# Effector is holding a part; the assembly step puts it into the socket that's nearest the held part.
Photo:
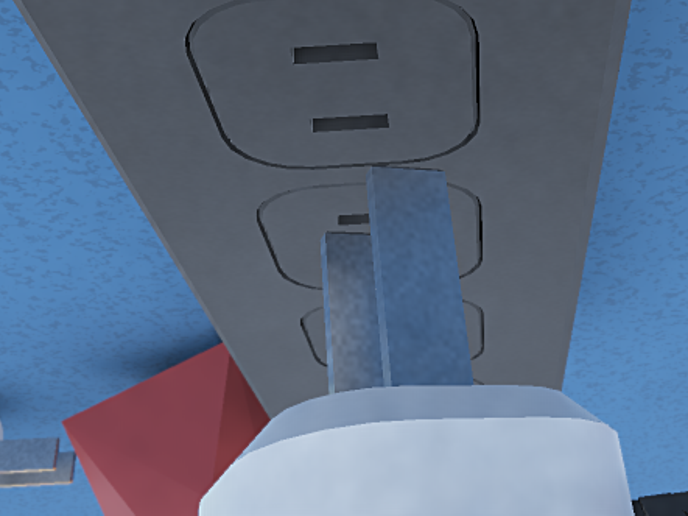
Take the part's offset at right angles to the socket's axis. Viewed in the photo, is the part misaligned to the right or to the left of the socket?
Right
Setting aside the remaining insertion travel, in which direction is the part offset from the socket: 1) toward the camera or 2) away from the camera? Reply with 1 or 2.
1
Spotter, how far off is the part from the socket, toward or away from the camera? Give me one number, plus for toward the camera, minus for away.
+1 mm
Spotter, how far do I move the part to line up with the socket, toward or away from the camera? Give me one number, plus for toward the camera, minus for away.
-1 mm
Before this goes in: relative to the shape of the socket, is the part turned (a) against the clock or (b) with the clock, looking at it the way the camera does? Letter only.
b
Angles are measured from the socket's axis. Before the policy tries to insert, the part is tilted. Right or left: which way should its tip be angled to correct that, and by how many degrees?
Right, 4.0 degrees
